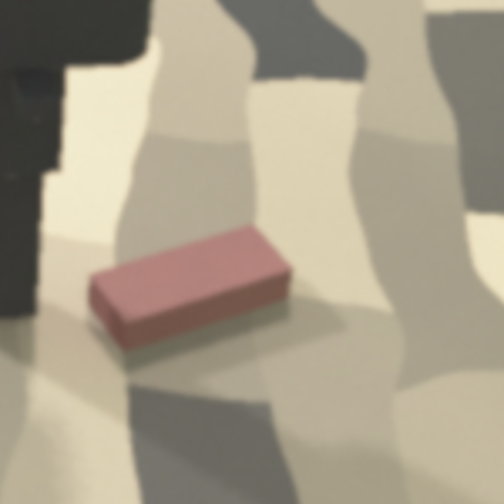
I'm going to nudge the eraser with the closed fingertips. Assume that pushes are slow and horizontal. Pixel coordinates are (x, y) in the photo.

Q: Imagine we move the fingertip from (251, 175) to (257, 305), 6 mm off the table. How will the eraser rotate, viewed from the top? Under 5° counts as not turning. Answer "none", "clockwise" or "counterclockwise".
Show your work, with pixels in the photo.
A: In the photo, it goes mostly down.
The center of mass is at (189, 286).
The push's line passes right of the center of mass.
Pushing down, right of the center of mass, turns it clockwise.
Answer: clockwise
